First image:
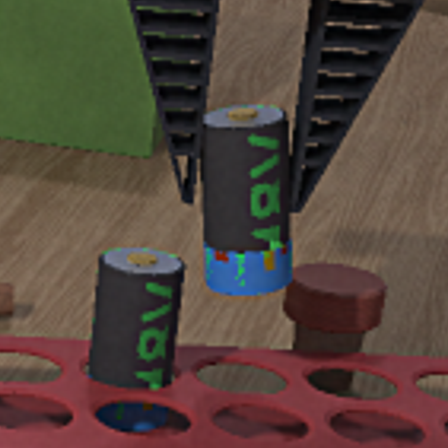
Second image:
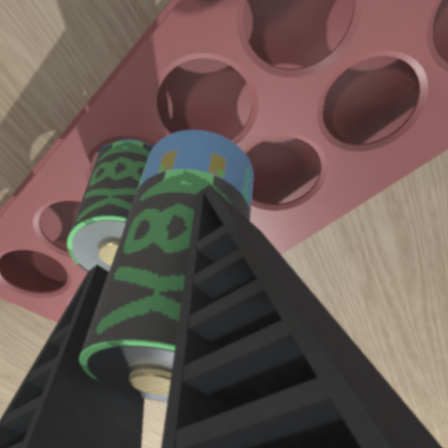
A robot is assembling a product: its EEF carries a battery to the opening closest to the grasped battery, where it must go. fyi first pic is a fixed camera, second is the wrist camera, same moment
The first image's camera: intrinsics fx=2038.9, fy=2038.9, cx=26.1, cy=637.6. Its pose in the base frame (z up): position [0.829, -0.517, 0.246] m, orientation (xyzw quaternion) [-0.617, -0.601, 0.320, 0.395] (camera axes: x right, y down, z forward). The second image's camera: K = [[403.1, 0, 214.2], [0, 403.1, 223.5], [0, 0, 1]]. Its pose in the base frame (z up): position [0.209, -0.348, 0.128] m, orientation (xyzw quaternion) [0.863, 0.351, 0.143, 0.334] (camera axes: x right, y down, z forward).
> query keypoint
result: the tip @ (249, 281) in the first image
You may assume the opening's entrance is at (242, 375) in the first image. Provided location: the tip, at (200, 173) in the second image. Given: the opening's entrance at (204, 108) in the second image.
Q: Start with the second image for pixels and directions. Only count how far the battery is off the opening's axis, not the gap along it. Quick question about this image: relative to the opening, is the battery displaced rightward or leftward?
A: It's displaced leftward.
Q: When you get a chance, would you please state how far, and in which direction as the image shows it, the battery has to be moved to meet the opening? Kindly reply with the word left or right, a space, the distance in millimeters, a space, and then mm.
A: right 1 mm
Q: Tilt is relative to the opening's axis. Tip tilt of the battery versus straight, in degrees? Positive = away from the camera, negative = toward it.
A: -7°
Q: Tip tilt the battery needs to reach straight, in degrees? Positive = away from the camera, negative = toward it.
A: +7°
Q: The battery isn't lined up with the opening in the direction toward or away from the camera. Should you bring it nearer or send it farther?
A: Nearer
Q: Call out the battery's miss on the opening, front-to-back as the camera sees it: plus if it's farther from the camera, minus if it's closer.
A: +2 mm
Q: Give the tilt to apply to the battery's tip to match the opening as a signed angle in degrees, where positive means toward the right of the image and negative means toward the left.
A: -7°
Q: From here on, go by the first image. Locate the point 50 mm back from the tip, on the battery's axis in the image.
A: (242, 116)
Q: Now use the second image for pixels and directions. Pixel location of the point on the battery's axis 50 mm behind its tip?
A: (158, 378)
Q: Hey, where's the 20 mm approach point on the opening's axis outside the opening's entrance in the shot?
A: (204, 143)
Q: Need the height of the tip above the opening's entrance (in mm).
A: 30 mm
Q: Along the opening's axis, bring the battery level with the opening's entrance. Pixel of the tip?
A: (201, 114)
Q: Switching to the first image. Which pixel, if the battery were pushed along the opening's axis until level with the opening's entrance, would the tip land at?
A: (236, 375)
